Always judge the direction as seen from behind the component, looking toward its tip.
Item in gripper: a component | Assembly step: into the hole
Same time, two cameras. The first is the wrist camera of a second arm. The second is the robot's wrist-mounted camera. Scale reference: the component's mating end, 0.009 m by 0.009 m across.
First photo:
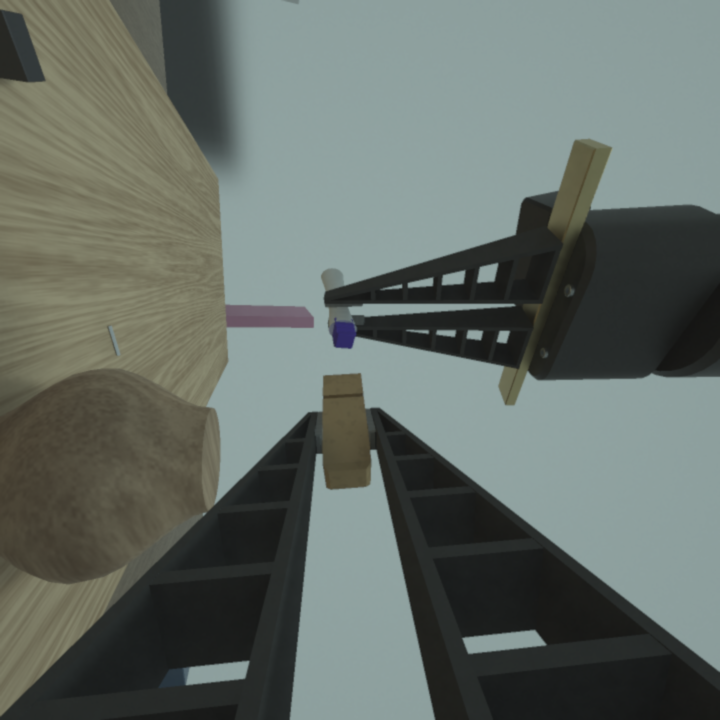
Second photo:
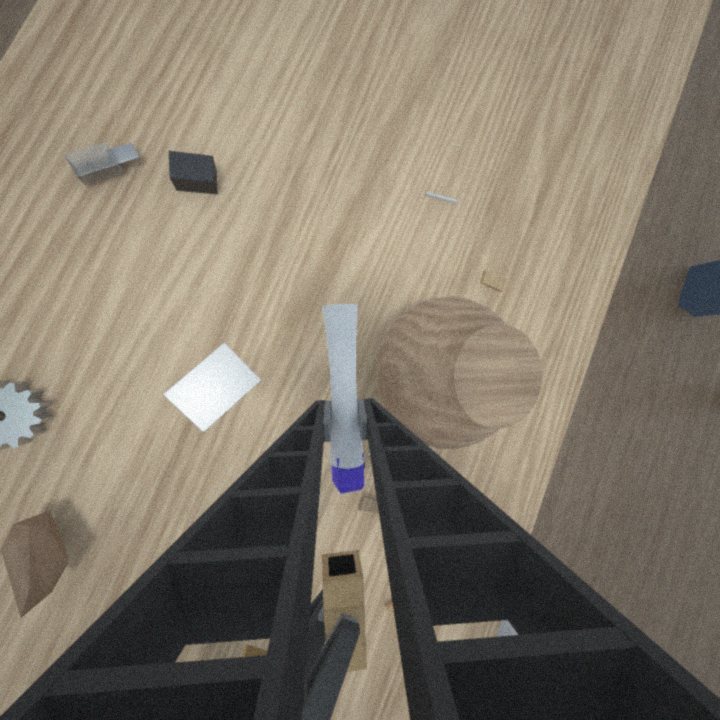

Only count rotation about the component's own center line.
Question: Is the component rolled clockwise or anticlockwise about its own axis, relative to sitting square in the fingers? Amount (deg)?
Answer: 17° anticlockwise
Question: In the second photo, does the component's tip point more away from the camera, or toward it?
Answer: away
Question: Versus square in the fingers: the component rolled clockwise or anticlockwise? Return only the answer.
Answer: anticlockwise
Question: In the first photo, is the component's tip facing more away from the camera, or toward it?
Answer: toward
